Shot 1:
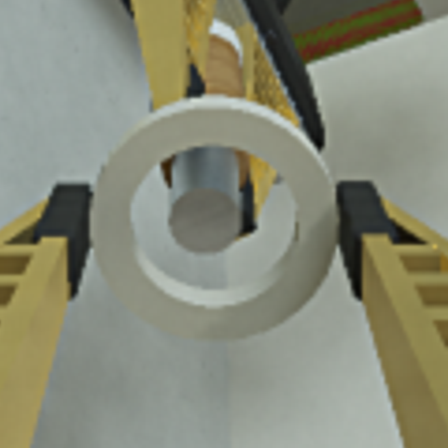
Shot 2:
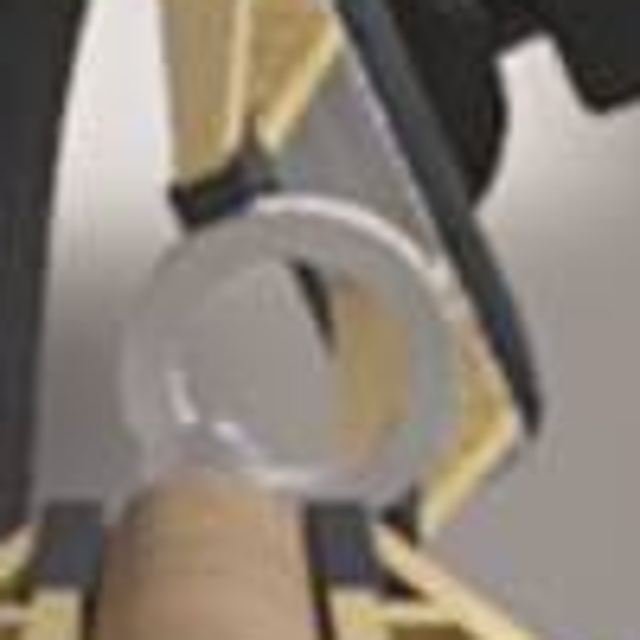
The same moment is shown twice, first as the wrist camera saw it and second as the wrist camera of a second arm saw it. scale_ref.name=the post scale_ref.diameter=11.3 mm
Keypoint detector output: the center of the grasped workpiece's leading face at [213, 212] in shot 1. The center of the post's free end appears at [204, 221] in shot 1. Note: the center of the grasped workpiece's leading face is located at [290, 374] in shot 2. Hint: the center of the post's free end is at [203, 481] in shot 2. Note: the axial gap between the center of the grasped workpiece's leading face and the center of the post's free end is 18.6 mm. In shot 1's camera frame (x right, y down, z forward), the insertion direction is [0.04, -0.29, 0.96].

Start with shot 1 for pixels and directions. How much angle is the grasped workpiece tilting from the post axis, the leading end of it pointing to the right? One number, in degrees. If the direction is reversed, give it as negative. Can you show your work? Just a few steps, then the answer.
Leading end at [213, 212]
10 mm back along its center line: [213, 242]
If it were straight, that would be at [213, 245]
The difference has a component of 0.2 px to the left
At about 7.75 px/mm, that's 0.2 / 7.75 = 0.0 mm
Its back end leans asin(0.0 / 10) = 0° that way
So: 0
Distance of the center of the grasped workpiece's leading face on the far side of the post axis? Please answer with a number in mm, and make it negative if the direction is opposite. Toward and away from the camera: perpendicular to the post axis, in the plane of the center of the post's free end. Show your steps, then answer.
Shot 1: leading end at [213, 212], post at [204, 221]
Shot 2: leading end at [290, 374], post at [203, 481]
Let g be the gap along the axis, d the offset away from shot 1's camera, and s the offset to the right in shot 1
s ≈ 1.2 mm
In shot 1 it looks -1.2 mm out along the axis: 0.42 g + 0.91 d - 0.01 s = -1.2
In shot 2 it looks 10.4 mm out along the axis: 0.28 g - 0.41 d + 0.87 s = 10.4
Solving: g = 18.8 mm, d = -10.0 mm
So: -10.0
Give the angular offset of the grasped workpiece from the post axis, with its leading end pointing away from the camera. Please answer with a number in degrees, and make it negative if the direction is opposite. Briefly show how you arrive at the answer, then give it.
Leading end at [213, 212]
10 mm back along its center line: [213, 242]
If it were straight, that would be at [213, 245]
The difference has a component of 3.5 px nearer to the camera
At about 7.1 px/mm, that's 3.5 / 7.1 = 0.5 mm
Its back end leans asin(0.5 / 10) = 3° that way, so its leading end points further from the camera
So: 3
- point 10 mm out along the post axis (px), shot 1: [204, 251]
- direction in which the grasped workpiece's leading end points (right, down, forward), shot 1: [0.05, -0.24, 0.97]
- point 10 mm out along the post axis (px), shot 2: [203, 452]
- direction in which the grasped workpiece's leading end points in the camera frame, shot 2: [-0.07, 0.22, -0.97]
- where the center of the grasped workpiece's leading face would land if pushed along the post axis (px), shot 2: [299, 422]
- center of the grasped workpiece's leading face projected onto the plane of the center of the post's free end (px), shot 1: [213, 161]
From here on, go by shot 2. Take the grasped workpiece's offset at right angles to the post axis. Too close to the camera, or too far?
Too close.
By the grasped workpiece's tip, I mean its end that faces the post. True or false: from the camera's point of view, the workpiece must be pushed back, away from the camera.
True
